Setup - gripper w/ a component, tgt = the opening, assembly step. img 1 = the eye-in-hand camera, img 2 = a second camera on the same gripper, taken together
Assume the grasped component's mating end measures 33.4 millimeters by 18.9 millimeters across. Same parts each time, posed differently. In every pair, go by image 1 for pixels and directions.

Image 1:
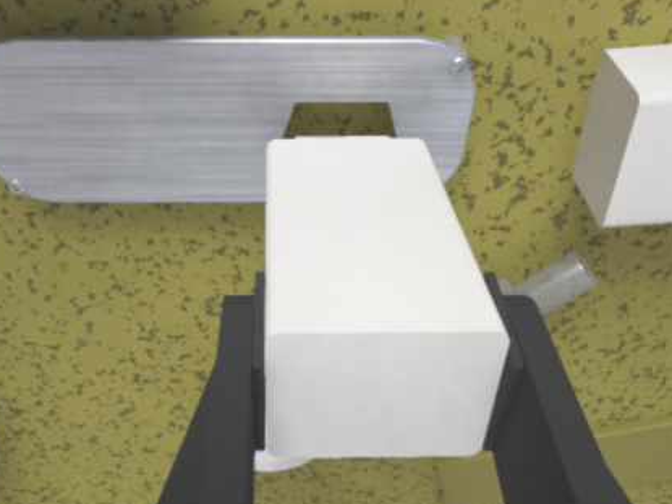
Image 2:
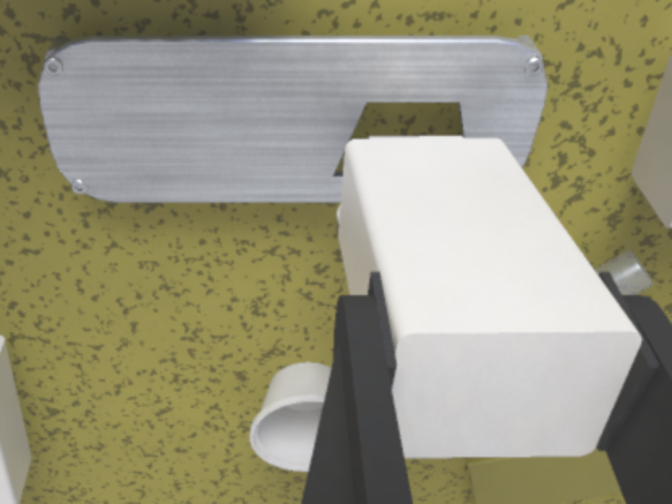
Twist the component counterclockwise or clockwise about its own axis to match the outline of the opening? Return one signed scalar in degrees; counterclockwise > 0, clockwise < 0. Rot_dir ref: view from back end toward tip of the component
0
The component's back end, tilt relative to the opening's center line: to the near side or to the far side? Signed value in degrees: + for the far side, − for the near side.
-7
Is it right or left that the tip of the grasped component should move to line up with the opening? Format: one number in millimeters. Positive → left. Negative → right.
-0.7
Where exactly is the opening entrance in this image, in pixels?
(339, 141)
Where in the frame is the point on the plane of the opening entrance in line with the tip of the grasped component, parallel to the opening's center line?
(337, 152)
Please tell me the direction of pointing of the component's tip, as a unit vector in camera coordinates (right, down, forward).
[-0.01, -0.63, 0.78]

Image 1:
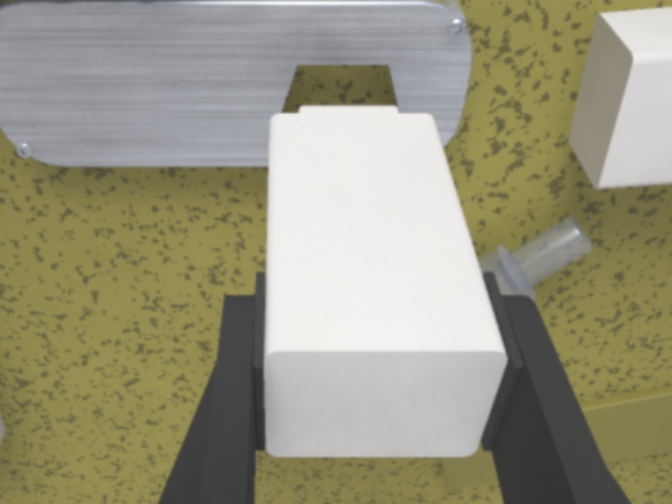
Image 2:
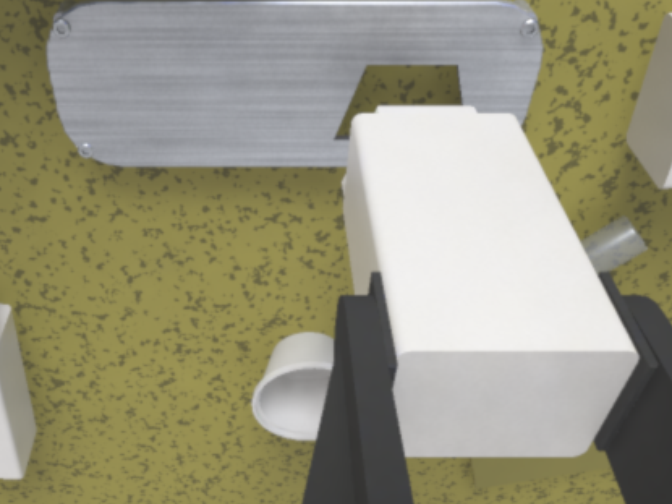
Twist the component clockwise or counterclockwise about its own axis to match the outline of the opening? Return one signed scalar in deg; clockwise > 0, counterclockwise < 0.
0
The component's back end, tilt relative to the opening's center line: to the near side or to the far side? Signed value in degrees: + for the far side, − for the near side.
0
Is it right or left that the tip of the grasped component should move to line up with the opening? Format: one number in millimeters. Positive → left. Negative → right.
0.0
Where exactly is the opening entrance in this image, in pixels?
(340, 104)
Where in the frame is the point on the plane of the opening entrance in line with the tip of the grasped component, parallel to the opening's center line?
(340, 104)
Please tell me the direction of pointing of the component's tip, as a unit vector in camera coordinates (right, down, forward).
[0.00, -0.72, 0.69]

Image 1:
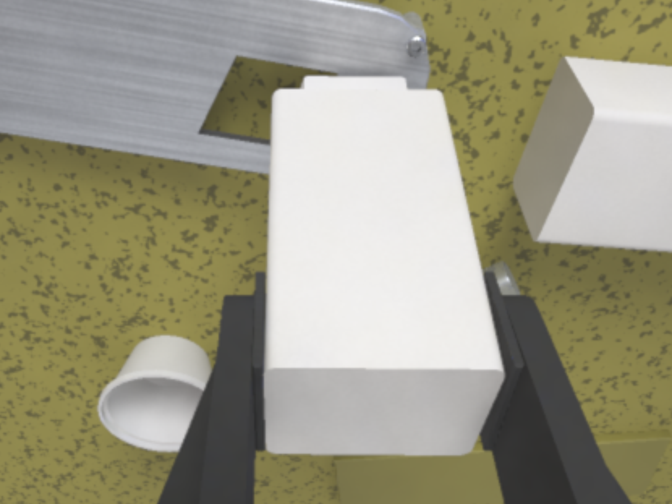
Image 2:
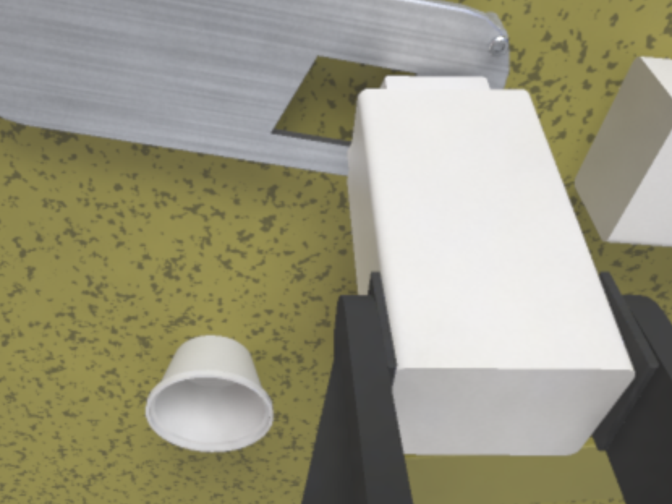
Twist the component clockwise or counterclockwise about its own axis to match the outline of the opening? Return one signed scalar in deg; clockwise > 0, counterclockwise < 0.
10
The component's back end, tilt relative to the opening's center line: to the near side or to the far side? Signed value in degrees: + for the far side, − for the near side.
5
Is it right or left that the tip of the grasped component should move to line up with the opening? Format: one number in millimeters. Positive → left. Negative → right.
15.7
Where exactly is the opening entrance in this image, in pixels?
(279, 106)
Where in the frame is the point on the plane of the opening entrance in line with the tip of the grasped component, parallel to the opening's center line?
(350, 111)
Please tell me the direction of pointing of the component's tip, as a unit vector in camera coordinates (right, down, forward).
[0.01, -0.80, 0.60]

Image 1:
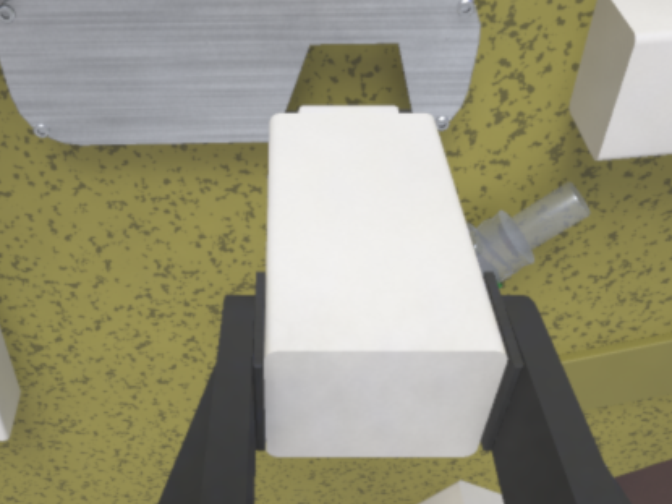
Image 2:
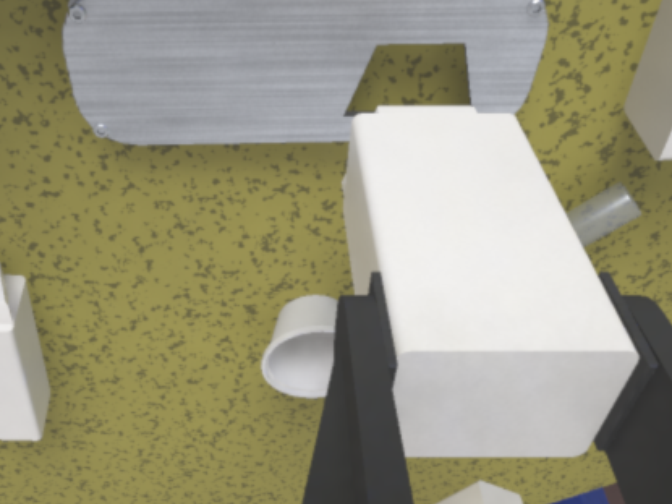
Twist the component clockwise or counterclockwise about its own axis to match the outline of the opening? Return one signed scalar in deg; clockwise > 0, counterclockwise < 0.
0
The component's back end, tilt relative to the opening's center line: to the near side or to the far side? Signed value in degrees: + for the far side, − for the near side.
-5
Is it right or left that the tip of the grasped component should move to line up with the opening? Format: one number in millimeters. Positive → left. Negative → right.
-3.7
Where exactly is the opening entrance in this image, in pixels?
(351, 81)
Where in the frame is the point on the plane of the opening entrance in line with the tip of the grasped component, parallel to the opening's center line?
(335, 79)
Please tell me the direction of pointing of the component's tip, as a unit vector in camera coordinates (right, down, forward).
[0.00, -0.72, 0.69]
